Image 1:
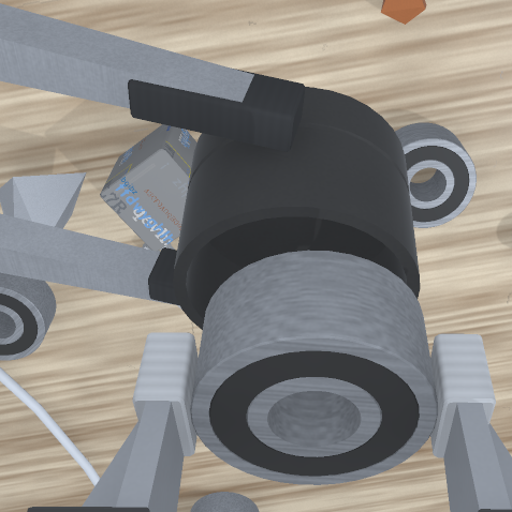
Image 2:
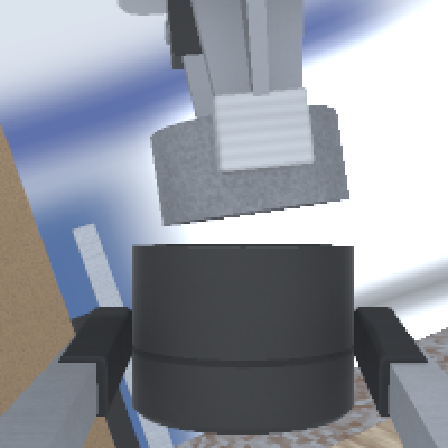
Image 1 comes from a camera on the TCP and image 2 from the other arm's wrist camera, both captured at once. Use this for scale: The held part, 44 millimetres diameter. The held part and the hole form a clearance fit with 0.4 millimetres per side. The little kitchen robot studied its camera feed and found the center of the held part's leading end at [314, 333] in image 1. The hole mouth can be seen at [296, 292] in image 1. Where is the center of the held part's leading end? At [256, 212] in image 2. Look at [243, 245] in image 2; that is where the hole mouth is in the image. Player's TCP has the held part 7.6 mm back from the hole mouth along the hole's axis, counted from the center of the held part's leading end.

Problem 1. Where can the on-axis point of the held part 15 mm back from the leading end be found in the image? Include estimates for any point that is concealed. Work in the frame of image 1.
[314, 393]
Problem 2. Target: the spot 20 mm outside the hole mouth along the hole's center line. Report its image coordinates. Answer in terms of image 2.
[243, 158]
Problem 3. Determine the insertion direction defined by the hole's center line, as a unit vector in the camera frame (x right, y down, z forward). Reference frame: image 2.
[0.00, 1.00, -0.03]
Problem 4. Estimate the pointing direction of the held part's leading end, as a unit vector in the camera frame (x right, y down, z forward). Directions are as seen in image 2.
[0.14, 0.99, -0.02]
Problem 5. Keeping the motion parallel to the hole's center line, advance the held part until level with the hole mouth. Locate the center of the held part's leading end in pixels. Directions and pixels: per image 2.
[256, 245]
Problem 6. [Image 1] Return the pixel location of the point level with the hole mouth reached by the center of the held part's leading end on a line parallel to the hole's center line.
[314, 302]
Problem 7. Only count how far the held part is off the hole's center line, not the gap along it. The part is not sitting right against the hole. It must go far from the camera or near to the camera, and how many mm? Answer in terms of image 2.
Near to the camera, by 3.9 mm.
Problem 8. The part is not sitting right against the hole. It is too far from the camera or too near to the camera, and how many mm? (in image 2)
Too far from the camera, by 3.9 mm.
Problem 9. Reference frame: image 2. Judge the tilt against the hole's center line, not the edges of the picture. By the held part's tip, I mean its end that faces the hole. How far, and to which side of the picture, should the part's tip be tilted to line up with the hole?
8° to the left
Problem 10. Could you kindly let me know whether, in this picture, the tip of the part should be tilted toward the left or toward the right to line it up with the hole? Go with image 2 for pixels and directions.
The tip should be tilted toward the left.
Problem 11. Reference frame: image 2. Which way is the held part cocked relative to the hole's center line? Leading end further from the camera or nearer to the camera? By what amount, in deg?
Further, 1°
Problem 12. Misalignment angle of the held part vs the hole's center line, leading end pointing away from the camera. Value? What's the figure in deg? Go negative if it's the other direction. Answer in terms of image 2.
1
